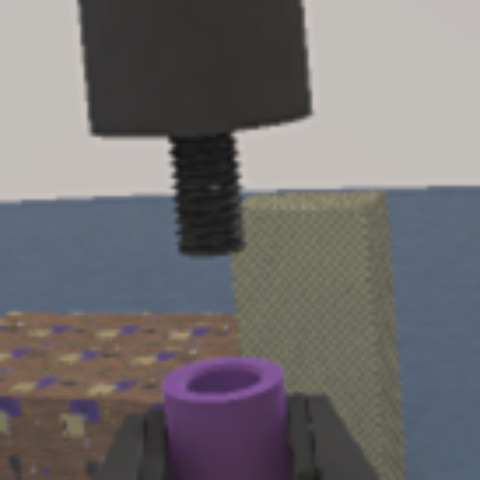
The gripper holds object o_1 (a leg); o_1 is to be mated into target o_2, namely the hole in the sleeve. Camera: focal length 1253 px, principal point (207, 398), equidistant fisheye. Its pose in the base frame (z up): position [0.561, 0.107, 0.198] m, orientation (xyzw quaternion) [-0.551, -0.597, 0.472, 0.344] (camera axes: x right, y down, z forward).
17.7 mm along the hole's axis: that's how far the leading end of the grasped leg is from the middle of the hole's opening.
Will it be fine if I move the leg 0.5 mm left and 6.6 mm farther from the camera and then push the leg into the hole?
Not yet. Tilt the leg's tail end 2 degrees closer to the camera, pivoting on its leading end. Then make that move, and guide it straight in.

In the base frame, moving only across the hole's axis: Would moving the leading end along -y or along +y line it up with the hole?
-y

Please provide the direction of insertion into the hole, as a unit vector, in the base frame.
[-0.05, -0.01, -1.00]

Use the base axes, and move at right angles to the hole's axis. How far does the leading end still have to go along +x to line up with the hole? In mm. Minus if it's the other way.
-6.4

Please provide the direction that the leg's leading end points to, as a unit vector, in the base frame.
[-0.01, -0.02, -1.00]

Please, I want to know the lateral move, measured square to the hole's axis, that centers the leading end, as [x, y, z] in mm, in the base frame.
[-6.4, -1.7, 0.3]
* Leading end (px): (212, 249)
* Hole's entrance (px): (222, 378)
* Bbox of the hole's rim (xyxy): [185, 364, 259, 392]
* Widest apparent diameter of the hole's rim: 75 px
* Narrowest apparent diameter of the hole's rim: 26 px
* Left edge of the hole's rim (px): (185, 382)
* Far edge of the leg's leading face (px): (211, 242)
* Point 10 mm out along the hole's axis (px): (213, 299)
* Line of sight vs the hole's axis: 69 degrees
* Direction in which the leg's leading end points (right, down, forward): [0.09, 0.94, 0.33]
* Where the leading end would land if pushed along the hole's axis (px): (229, 397)
